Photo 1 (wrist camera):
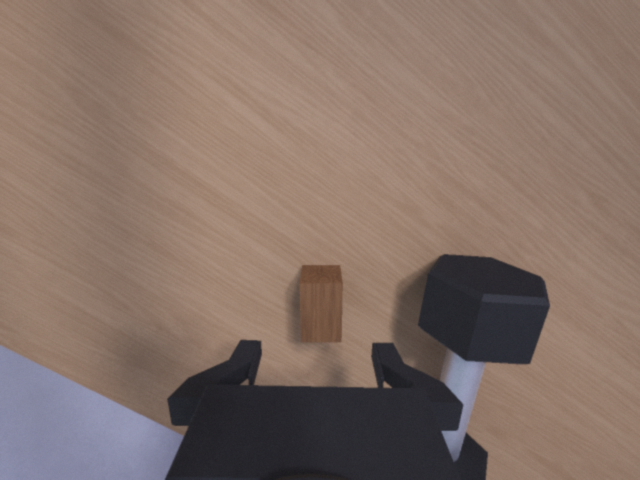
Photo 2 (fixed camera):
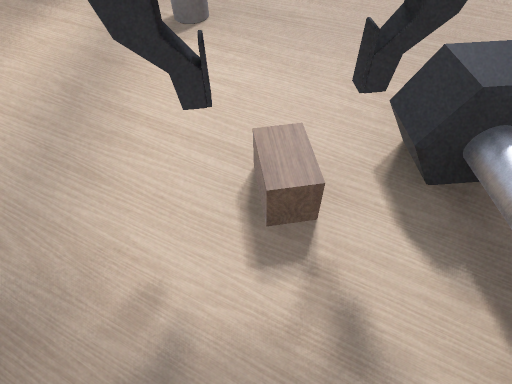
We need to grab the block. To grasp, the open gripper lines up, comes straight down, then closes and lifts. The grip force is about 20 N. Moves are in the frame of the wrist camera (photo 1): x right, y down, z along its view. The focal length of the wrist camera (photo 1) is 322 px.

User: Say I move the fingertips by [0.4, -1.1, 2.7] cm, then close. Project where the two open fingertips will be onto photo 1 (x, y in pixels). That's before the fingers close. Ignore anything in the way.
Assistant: [276, 314] and [370, 316]

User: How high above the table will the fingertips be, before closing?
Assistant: 3.3 cm

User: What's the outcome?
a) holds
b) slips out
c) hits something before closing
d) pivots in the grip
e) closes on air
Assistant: e
